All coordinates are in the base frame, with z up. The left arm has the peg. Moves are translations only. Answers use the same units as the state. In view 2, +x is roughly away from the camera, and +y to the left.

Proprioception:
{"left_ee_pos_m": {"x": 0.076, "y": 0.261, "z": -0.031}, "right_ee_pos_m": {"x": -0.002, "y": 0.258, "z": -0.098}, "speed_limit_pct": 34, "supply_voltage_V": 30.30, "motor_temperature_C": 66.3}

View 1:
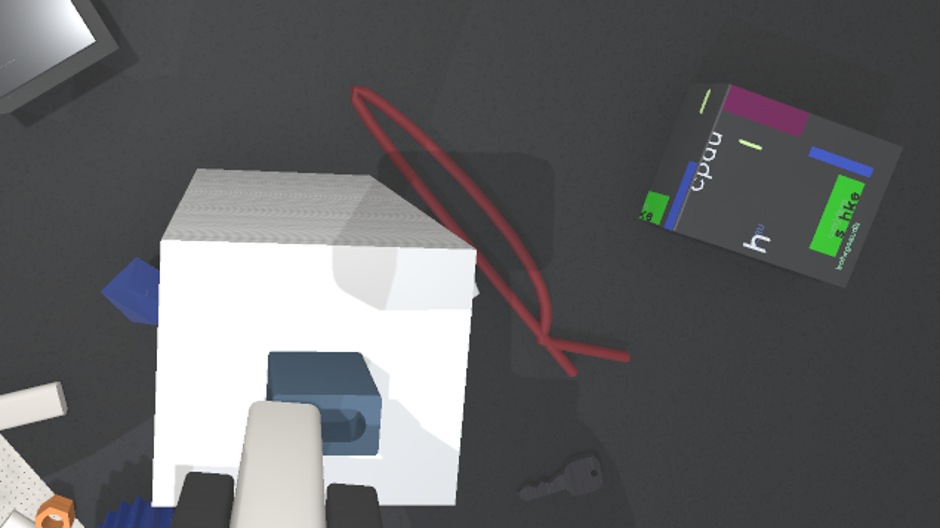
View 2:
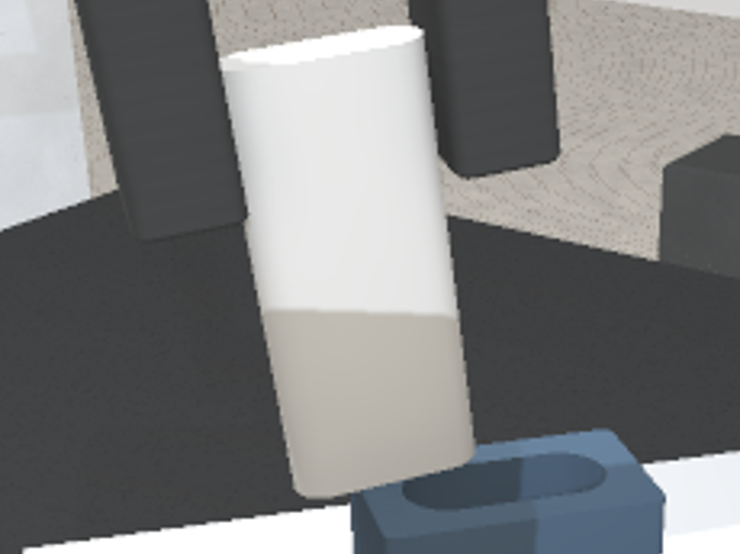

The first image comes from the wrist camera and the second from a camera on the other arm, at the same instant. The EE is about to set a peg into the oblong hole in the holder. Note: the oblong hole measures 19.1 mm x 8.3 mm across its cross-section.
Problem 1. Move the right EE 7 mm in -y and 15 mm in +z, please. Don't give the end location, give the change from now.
{"x": 0.000, "y": -0.007, "z": 0.015}
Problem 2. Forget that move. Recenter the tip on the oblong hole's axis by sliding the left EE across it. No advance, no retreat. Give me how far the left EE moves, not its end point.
{"x": -0.002, "y": -0.011, "z": 0.000}
